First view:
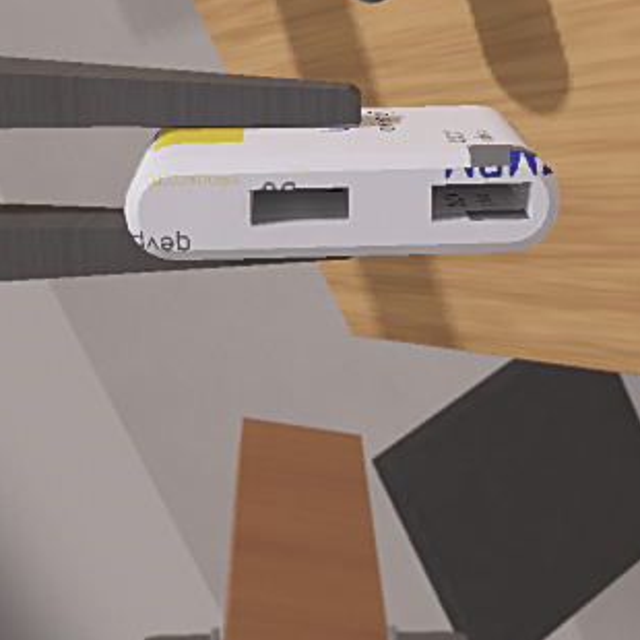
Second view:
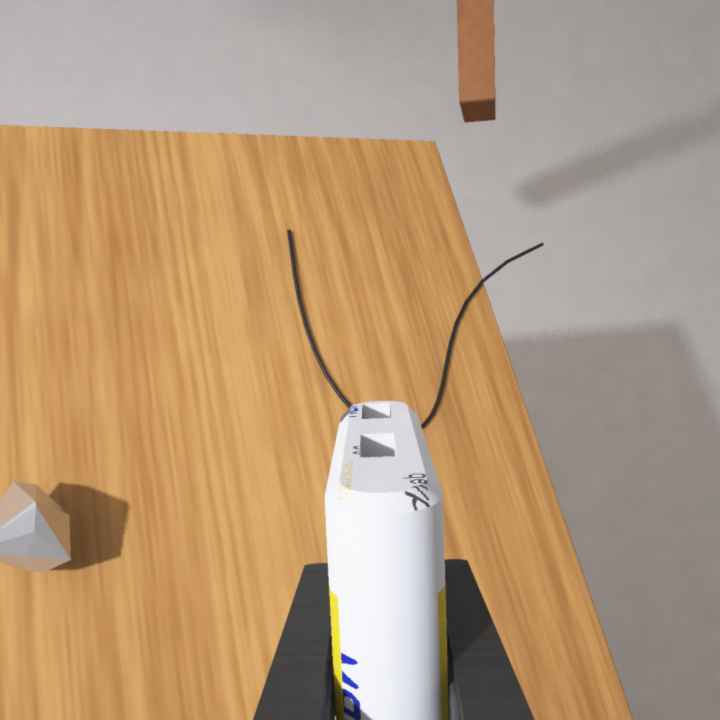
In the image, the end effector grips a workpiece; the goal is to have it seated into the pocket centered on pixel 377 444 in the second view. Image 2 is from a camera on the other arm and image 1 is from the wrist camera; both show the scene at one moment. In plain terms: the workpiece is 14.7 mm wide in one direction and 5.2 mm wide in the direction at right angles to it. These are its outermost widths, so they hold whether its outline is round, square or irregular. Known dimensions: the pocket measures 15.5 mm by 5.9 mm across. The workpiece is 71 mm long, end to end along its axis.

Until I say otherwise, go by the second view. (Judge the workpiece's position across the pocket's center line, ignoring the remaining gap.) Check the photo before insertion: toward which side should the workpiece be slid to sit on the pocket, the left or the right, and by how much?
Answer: The left, 18 mm
